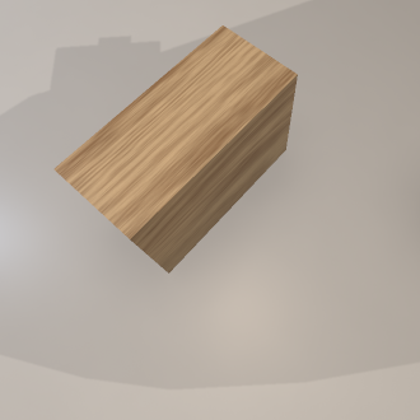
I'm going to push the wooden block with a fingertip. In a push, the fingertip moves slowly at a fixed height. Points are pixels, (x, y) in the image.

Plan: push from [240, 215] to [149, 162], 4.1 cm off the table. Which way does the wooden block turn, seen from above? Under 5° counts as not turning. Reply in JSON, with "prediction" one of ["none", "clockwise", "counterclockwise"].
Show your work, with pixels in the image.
In the image, it goes mostly left.
The center of mass is at [194, 157]. Projected to the push's height, it's at [192, 151].
The push's line passes below the center of mass.
Pushing left, below the center of mass, turns it clockwise.
Answer: {"prediction": "clockwise"}
